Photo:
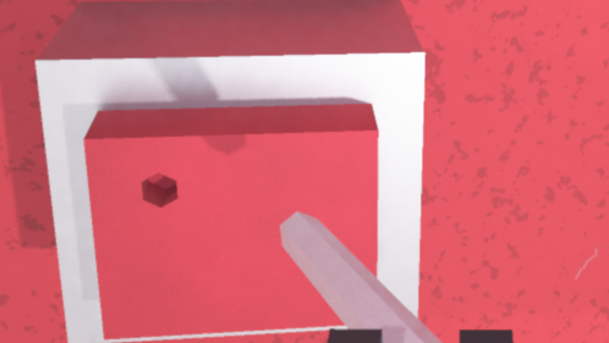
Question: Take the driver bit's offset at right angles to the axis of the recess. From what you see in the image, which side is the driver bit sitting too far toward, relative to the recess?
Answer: The right
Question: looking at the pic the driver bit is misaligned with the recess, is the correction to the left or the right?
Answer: to the left
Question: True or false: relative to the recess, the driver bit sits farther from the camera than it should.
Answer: False
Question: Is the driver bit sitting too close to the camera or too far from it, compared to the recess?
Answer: Too close
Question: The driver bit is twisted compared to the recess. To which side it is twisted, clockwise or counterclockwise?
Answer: Counterclockwise
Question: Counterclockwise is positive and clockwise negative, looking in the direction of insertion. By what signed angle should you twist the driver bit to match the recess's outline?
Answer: -3.3°
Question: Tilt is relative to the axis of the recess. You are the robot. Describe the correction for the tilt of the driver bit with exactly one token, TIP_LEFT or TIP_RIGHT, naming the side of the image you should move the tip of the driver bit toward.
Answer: TIP_RIGHT
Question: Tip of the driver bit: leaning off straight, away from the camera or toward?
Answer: Away
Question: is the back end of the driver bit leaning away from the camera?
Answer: no
